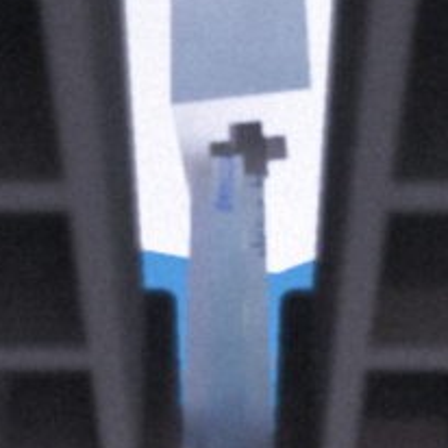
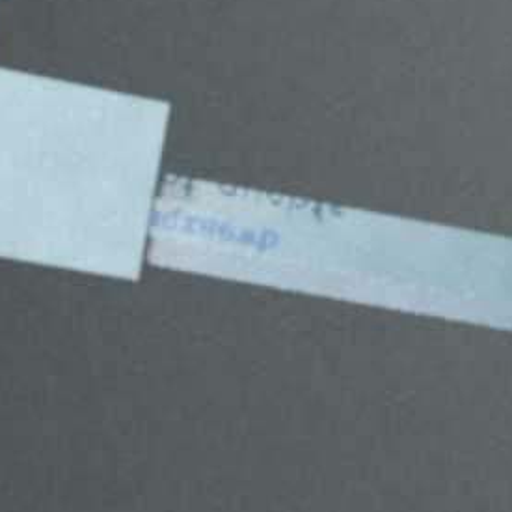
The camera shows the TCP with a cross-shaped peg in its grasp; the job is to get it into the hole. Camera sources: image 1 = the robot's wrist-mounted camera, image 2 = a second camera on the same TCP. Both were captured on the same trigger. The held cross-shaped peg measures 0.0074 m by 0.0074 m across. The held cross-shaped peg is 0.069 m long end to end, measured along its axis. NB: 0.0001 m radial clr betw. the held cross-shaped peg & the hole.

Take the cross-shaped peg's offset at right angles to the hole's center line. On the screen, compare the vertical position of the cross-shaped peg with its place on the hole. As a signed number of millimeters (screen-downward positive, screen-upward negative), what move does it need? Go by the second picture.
-2.4 mm
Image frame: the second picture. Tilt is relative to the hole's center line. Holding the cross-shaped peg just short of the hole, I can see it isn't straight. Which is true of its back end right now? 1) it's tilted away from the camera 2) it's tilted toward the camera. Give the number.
2
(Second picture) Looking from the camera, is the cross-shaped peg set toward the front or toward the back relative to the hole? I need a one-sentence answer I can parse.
It is set toward the back.
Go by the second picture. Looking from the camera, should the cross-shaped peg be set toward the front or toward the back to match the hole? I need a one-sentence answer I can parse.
It should be set toward the front.
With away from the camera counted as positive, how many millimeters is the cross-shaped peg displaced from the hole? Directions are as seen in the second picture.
3.8 mm
